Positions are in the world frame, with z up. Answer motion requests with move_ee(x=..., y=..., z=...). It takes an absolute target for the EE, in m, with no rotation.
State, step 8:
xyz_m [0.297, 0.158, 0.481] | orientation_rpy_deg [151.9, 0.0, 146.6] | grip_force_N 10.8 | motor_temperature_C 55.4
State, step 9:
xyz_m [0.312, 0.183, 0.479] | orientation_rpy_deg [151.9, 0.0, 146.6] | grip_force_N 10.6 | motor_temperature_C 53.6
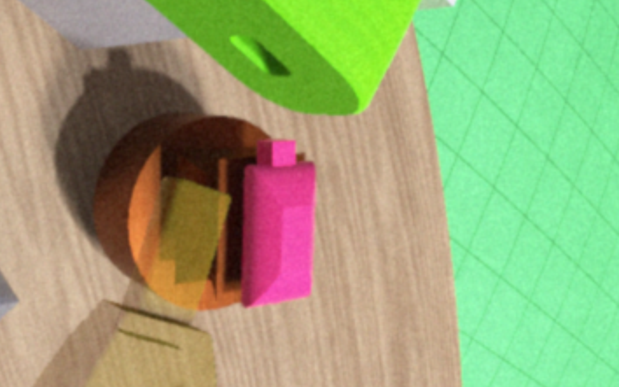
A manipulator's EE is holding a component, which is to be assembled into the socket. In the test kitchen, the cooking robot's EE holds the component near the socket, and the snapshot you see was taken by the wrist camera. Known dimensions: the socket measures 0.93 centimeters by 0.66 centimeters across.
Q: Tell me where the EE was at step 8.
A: [0.297, 0.158, 0.481]
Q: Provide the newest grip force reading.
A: 10.6 N
